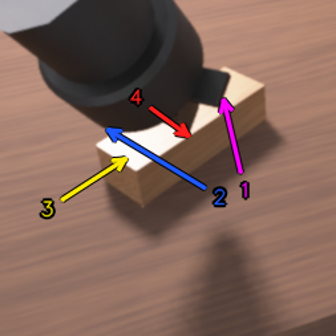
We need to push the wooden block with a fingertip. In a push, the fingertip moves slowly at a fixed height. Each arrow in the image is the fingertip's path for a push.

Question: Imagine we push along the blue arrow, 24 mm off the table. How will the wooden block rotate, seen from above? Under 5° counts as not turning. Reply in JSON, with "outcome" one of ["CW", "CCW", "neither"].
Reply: {"outcome": "CW"}
